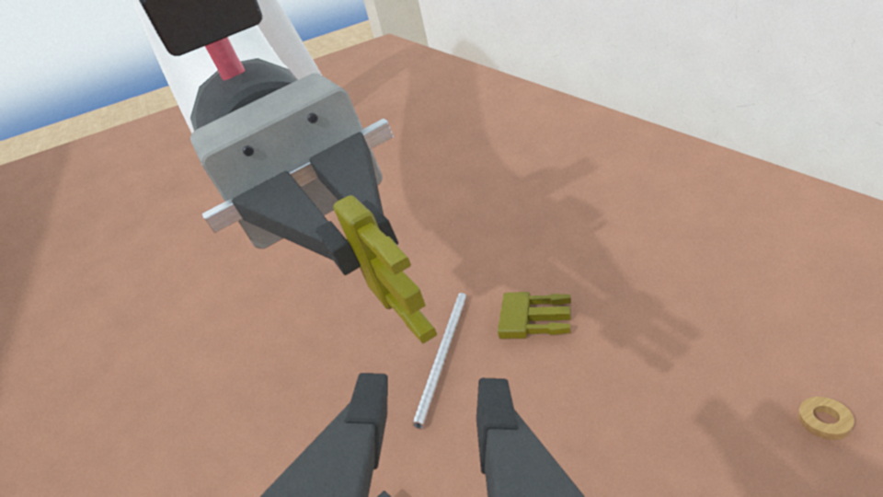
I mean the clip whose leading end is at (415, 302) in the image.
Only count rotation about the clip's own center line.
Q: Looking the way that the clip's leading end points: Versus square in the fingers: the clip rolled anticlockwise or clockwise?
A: anticlockwise
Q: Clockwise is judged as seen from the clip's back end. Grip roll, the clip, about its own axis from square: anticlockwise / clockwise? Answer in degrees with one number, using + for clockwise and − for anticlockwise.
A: -3.0
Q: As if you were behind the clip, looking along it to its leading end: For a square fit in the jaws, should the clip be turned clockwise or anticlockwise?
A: clockwise
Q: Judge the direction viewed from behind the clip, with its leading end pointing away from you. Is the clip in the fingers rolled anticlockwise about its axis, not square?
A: yes
